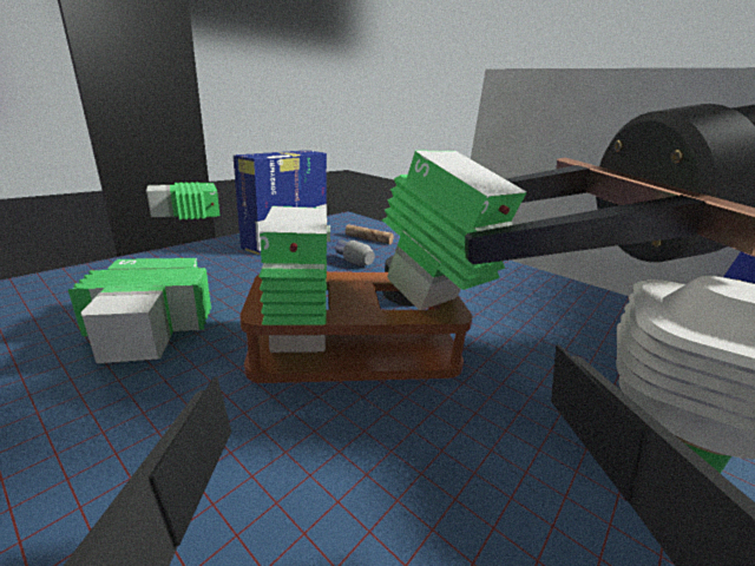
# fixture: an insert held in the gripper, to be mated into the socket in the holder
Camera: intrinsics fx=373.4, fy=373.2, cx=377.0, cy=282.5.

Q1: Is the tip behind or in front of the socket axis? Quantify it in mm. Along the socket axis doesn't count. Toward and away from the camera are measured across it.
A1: Behind, 1.7 mm
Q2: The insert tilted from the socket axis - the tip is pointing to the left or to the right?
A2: Left
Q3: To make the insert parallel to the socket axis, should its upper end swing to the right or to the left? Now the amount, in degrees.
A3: Left, 12°
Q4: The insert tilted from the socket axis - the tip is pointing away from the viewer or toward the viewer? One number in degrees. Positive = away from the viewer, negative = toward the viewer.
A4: 10
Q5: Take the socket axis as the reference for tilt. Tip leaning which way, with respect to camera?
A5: Away from the camera.
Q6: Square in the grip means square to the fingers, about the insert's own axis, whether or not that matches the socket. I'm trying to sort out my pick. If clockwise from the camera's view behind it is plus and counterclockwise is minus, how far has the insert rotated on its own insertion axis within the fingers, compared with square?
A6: -32°
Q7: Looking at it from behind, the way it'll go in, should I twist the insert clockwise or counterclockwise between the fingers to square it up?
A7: clockwise
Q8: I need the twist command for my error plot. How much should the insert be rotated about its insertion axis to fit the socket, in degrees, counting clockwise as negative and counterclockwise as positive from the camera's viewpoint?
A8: -31°
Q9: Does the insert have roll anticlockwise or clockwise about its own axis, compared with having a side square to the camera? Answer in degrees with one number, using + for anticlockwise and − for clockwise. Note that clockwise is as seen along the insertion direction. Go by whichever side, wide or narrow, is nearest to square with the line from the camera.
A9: -35
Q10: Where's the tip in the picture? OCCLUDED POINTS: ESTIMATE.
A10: (421, 288)
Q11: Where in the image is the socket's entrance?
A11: (405, 295)
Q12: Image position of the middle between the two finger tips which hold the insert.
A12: (444, 224)
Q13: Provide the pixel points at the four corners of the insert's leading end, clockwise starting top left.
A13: (388, 278), (422, 270), (454, 298), (419, 310)
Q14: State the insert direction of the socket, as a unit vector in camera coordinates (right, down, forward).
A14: [-0.07, 0.91, 0.42]
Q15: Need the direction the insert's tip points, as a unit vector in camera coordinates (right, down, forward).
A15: [-0.25, 0.78, 0.58]
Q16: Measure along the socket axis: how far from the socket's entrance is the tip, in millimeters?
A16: 3.9 mm
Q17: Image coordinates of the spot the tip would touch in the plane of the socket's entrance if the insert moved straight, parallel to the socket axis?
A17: (420, 295)
